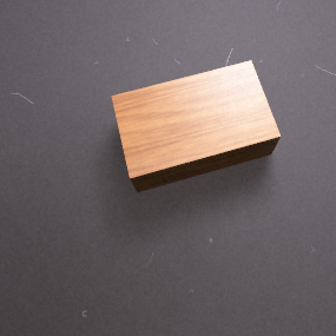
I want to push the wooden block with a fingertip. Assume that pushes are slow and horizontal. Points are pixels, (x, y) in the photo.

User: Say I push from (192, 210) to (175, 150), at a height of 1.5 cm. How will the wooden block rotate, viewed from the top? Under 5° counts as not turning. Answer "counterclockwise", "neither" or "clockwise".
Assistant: clockwise

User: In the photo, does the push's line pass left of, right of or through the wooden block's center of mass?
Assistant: Left of it

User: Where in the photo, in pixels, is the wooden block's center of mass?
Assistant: (194, 126)

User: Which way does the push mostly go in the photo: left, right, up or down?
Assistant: up
